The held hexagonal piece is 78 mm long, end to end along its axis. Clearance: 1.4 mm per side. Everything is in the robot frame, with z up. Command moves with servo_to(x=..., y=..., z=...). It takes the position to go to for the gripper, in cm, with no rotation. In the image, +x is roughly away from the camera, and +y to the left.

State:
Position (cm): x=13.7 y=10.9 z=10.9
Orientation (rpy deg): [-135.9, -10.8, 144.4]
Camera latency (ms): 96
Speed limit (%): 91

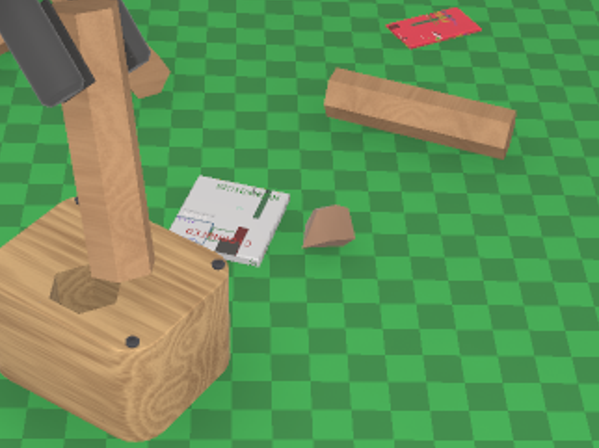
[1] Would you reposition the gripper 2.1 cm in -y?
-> servo_to(x=13.7, y=8.8, z=10.9)
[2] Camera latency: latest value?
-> 96 ms
